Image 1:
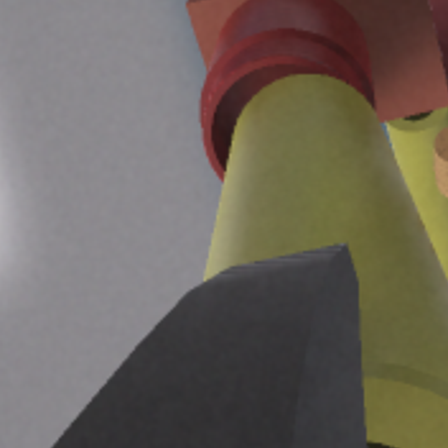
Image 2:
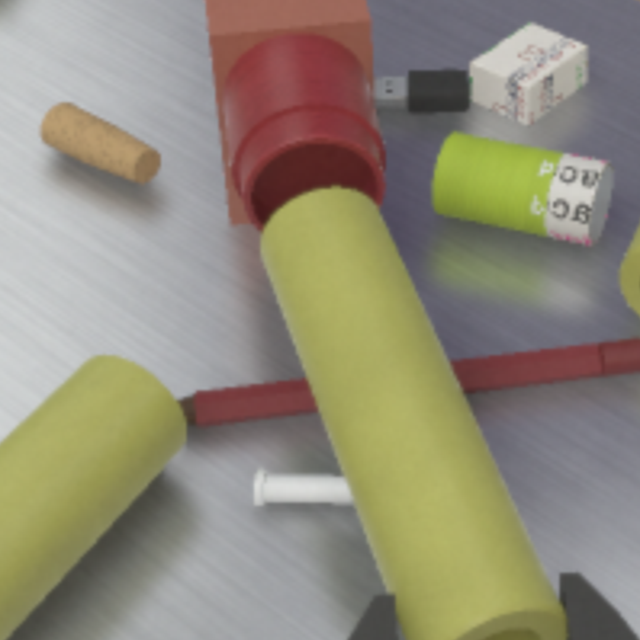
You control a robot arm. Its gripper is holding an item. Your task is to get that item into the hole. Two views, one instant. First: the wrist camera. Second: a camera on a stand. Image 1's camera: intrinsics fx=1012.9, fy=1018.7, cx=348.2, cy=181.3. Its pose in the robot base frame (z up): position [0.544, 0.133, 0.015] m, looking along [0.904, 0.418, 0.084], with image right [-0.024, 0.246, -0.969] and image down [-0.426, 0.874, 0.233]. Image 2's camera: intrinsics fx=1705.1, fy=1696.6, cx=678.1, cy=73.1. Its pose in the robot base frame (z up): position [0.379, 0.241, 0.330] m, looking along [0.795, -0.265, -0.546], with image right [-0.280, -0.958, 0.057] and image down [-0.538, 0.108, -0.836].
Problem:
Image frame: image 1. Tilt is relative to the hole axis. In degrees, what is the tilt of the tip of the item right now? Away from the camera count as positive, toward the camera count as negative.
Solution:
+9.7°

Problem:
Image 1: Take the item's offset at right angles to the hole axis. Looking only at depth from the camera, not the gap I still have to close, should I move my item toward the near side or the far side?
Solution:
Toward the far side.

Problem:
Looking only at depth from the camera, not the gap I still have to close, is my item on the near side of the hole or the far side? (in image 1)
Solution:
It's on the near side.

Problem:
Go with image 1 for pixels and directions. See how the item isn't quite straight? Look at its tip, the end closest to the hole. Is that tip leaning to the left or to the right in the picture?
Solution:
Left

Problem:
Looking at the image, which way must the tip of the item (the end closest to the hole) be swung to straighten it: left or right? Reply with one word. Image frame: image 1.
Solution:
right
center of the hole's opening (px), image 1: (286, 135)
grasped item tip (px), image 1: (308, 149)
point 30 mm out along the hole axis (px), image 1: (281, 193)
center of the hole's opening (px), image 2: (315, 194)
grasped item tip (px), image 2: (321, 235)
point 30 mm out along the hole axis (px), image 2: (328, 263)
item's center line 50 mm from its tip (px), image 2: (376, 366)
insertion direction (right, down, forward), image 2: [-0.28, -0.54, 0.79]
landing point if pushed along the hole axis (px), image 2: (316, 210)
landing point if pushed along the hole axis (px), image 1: (309, 129)
